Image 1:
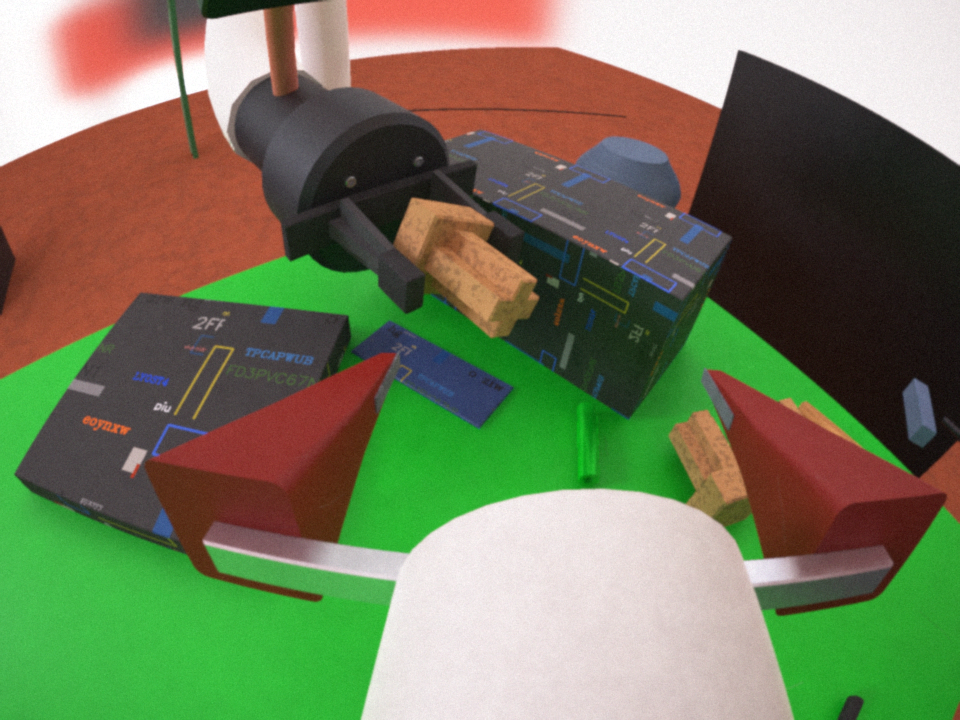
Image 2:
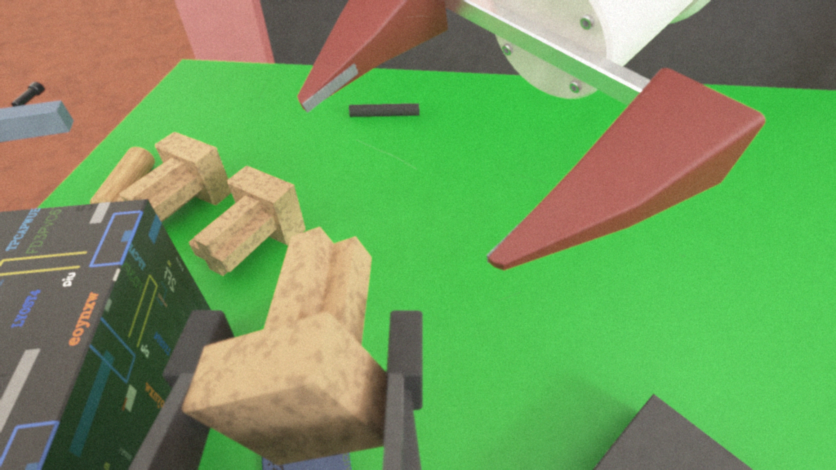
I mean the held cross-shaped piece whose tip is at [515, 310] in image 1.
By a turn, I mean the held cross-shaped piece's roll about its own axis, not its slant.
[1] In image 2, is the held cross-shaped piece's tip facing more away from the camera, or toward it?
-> away
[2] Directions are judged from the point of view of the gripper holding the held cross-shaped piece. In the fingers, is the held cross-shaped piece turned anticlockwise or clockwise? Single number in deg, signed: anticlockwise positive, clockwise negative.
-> +24
